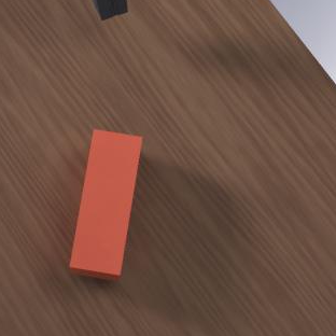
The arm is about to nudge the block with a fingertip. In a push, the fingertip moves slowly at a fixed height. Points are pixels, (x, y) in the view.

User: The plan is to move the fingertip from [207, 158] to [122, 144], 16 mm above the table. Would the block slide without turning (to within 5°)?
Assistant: No
